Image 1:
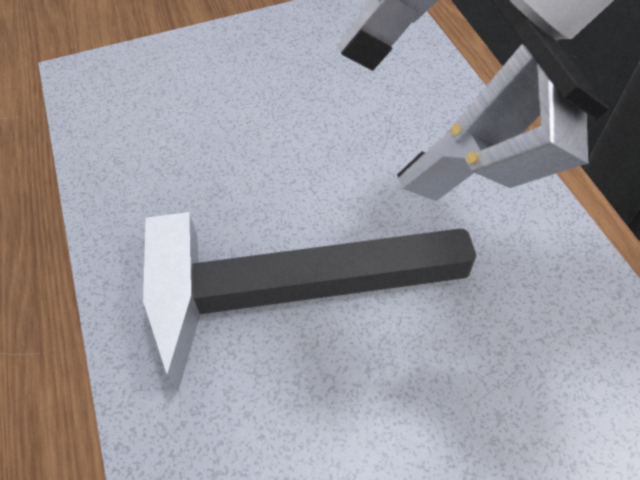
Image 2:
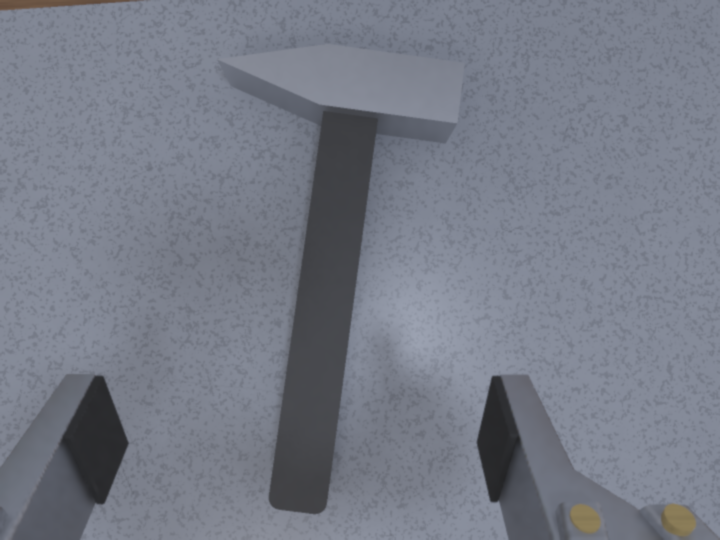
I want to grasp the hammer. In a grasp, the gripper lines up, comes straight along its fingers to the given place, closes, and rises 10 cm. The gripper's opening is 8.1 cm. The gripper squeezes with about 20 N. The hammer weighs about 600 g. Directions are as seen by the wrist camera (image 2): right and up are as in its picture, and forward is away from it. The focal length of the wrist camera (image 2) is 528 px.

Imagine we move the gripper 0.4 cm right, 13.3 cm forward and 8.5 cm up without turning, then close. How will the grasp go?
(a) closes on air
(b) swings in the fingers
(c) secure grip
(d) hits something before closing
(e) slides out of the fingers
c
